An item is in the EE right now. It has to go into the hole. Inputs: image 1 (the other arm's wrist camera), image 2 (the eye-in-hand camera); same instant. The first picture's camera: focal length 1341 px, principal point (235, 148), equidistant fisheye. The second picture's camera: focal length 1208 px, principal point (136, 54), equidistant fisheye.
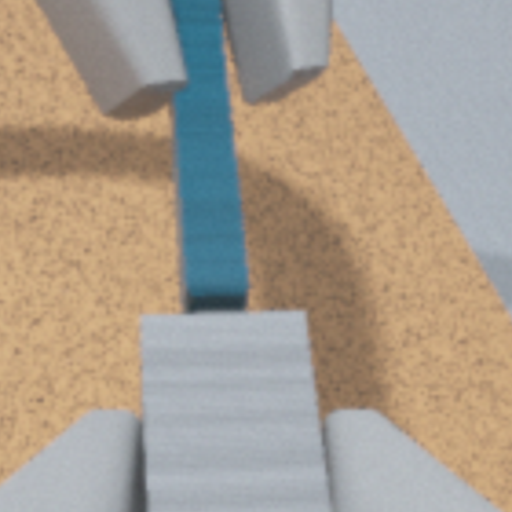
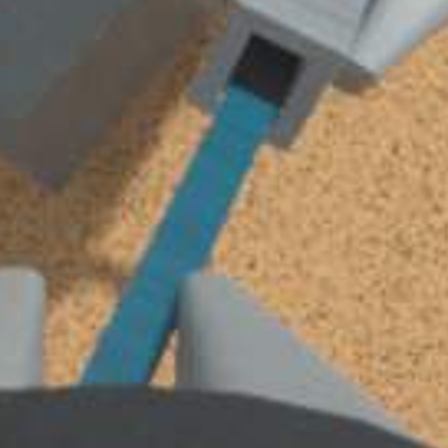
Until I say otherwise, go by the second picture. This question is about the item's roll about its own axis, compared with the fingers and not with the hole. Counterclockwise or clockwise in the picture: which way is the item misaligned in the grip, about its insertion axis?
clockwise

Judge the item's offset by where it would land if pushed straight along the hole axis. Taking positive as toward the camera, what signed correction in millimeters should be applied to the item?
+1.9 mm
